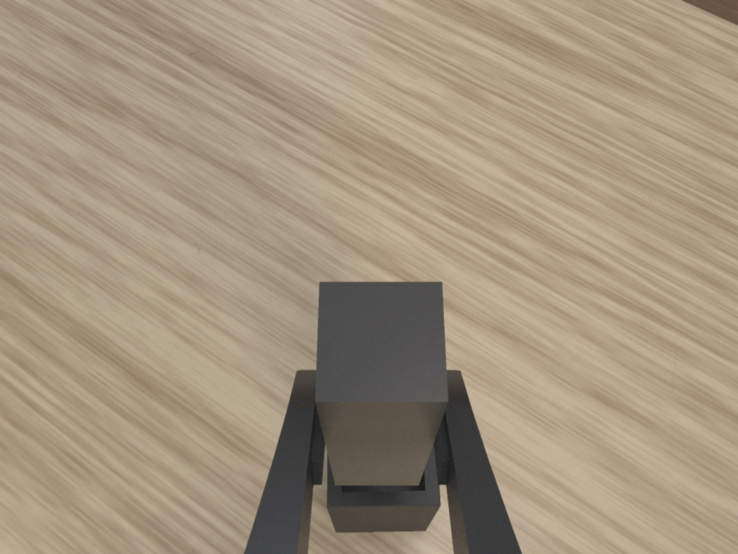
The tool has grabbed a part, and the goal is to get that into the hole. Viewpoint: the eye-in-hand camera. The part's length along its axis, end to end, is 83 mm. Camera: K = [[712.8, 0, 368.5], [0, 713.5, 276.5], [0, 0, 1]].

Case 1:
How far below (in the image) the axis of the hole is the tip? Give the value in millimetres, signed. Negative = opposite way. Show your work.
Tip at x=376, y=443, hole at x=382, y=449
Gap along the axis ≈ 23.8 mm
Pushed straight in, it lands at x=376, y=460
Its miss has a component of 11.6 px down in the image
Scale that way ≈ 3.16 px/mm
Offset = 11.6 / 3.16 = 3.7 mm
Answer: 3.7
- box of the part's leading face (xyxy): [335, 404, 418, 485]
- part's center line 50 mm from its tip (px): x=378, y=392
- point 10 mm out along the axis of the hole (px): x=382, y=442
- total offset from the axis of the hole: 4.2 mm
